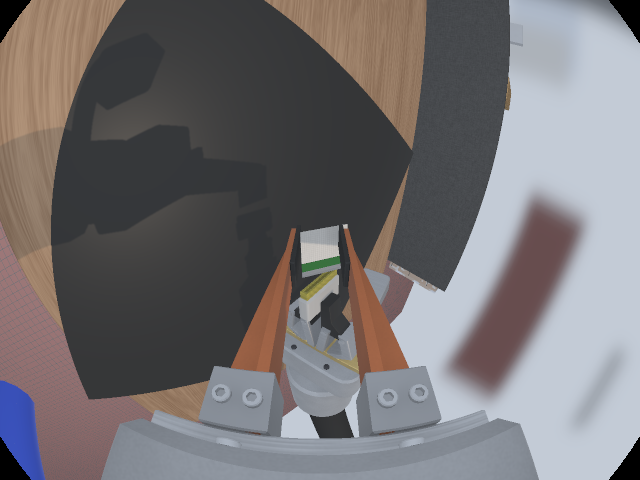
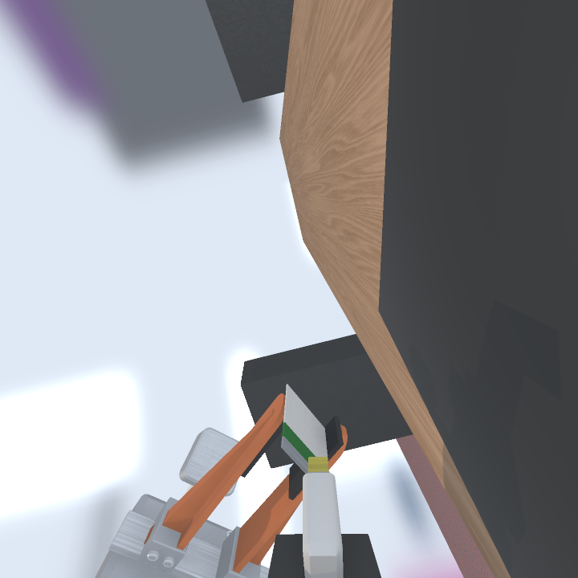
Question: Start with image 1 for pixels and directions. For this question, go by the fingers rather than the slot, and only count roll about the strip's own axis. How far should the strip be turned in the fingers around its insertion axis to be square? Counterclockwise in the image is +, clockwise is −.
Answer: -22°

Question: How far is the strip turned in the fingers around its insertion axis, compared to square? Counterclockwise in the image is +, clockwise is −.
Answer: 22°

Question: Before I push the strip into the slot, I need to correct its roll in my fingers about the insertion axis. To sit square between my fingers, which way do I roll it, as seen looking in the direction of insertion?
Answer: Clockwise

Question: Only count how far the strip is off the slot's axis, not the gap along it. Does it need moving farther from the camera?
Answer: Yes.

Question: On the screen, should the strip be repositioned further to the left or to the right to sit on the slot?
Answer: It should be repositioned further to the left.

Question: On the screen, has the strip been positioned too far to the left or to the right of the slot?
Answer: It has been positioned too far to the right.

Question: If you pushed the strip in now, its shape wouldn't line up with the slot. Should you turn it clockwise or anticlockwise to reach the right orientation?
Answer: Turn it anticlockwise.
